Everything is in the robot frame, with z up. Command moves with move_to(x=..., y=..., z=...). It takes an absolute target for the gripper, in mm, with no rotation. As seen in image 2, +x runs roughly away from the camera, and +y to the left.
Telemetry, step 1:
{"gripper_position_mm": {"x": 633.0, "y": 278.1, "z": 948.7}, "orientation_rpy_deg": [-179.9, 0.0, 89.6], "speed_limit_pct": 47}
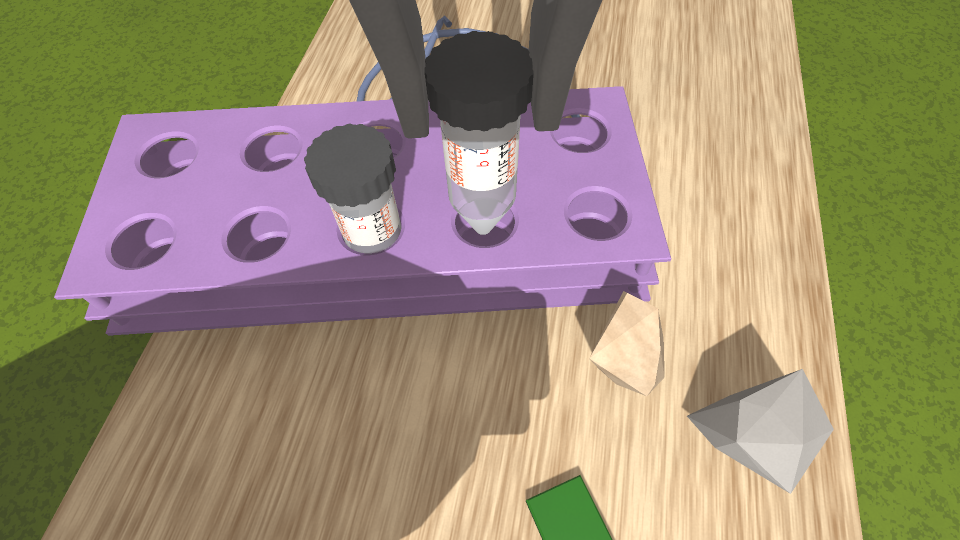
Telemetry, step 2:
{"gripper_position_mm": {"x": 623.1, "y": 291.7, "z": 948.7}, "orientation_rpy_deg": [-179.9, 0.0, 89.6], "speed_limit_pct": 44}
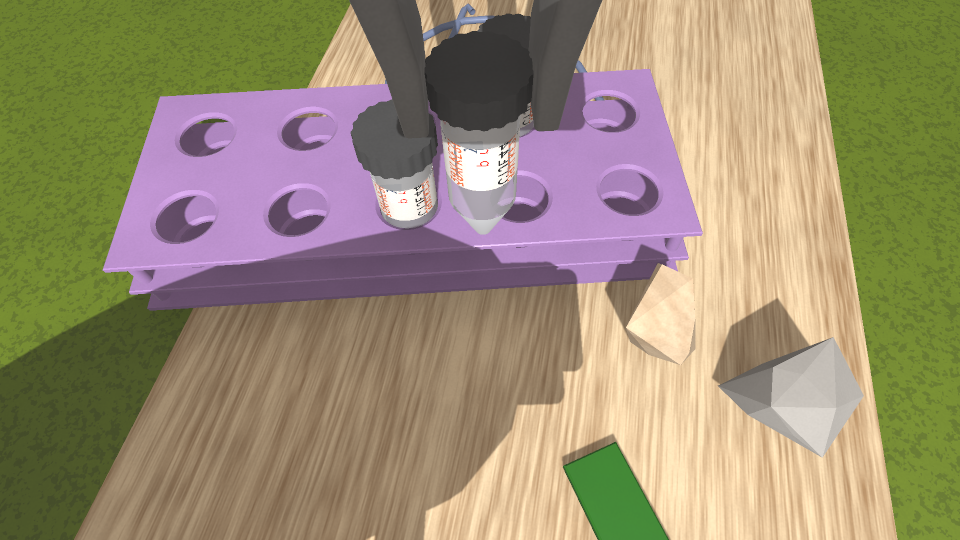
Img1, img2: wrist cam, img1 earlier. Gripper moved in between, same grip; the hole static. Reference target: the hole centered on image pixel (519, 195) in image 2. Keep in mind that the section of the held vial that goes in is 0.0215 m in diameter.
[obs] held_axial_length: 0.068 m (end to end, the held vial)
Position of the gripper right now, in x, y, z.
{"x": 623.1, "y": 291.7, "z": 948.7}
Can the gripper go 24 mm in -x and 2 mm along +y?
move_to(x=599.1, y=293.7, z=948.7)
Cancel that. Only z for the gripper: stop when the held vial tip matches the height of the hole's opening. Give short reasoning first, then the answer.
Now at {"x": 623.1, "y": 291.7, "z": 948.7}
Move by {"x": 0.0, "y": 0.0, "z": -7.2}
x: 623.1 + 0.0 = 623.1
y: 291.7 + 0.0 = 291.7
z: 948.7 - 7.2 = 941.5
Final answer: move_to(x=623.1, y=291.7, z=941.5)
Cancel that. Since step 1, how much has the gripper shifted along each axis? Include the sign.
{"x": -9.9, "y": 13.6, "z": 0.0}
